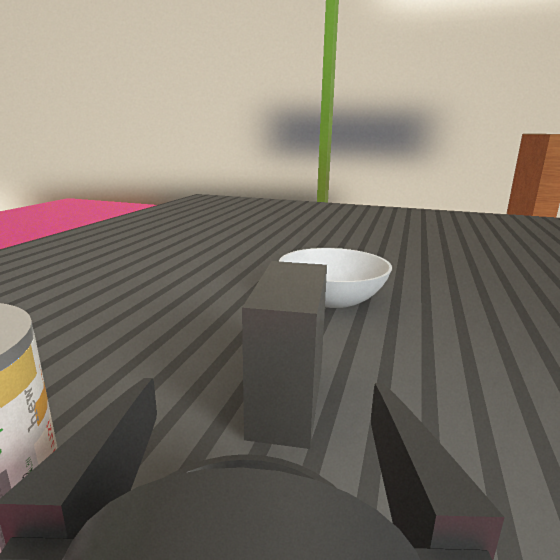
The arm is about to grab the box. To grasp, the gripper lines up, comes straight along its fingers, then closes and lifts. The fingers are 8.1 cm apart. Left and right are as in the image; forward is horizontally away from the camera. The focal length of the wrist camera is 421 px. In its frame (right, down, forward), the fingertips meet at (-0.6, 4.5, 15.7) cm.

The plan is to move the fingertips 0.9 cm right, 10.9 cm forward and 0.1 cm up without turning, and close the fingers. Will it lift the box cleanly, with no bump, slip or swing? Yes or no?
Yes

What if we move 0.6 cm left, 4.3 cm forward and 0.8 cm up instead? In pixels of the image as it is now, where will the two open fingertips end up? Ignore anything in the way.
(166, 327) and (341, 331)

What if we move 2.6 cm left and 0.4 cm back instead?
(82, 401) and (303, 407)

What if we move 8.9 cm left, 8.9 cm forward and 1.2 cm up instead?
(38, 281) and (182, 284)
